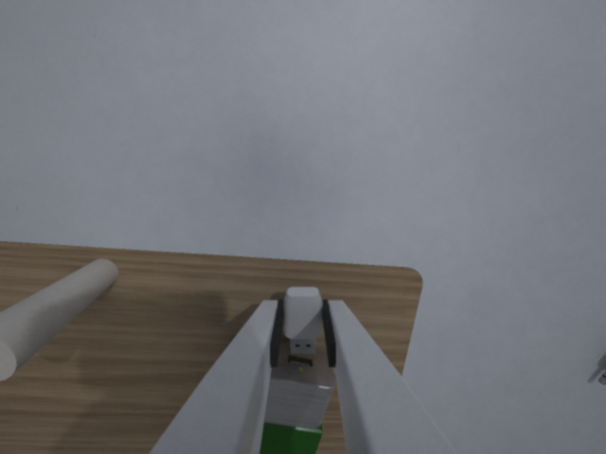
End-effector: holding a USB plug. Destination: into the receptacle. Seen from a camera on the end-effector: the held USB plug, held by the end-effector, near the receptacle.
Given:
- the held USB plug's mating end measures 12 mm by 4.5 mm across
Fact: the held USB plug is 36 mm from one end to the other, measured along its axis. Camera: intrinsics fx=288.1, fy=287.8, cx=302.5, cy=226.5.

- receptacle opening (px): (300,360)
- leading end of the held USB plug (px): (303,350)
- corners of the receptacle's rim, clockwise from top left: (288,355), (312,359), (312,366), (287,362)
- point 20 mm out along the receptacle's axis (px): (310,327)
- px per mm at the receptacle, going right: 2.1
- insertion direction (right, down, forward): [-0.24, 0.93, 0.28]

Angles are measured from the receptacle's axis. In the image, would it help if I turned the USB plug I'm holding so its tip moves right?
No

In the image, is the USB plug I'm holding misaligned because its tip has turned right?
Yes

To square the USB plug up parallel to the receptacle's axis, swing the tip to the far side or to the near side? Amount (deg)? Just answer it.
12° to the near side
